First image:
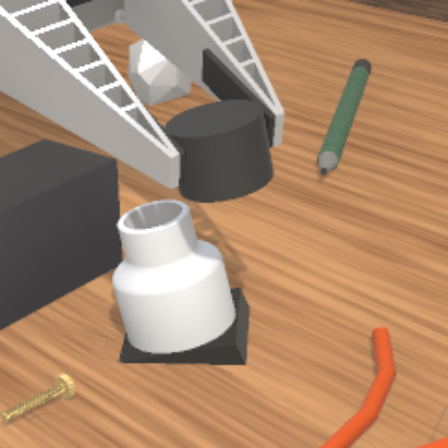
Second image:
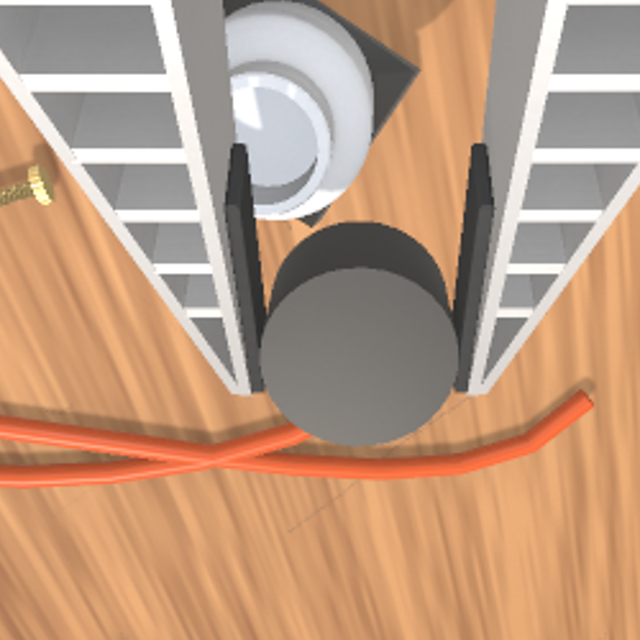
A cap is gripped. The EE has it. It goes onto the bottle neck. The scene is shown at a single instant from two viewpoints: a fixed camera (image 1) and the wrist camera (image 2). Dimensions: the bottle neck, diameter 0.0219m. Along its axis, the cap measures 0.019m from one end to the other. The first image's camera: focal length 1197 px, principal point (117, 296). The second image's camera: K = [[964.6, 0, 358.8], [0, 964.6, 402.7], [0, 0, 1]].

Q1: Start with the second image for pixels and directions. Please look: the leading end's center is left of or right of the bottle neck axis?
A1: Right
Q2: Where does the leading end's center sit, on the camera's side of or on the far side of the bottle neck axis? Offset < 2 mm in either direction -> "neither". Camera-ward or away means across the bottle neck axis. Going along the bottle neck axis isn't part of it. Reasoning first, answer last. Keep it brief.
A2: The second image: leading end at (359, 305), bottle neck at (259, 147)
The first image: leading end at (226, 182), bottle neck at (152, 215)
Let g be the gap along the axis, d the offset away from the second image's camera, and s the offset to the right in the second image
s ≈ 19.8 mm
In the second image it looks 14.2 mm out along the axis: 0.26 g + 0.93 d - 0.24 s = 14.2
In the first image it looks 3.7 mm out along the axis: 0.92 g - 0.38 d + 0.06 s = 3.7
Solving: g = 10.0 mm, d = 17.6 mm
So: Far side
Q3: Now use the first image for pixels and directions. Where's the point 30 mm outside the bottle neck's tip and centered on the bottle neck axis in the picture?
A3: (127, 121)
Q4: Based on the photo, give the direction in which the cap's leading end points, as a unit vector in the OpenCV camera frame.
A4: [0.23, 0.87, 0.44]
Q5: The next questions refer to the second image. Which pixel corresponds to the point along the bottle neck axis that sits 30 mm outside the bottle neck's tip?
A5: (232, 206)
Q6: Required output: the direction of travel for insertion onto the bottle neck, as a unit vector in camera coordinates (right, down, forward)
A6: [0.02, -0.47, 0.88]
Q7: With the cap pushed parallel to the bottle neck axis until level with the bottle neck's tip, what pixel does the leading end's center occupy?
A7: (360, 281)
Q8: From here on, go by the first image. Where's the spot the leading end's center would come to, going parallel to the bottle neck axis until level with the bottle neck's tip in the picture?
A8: (233, 213)
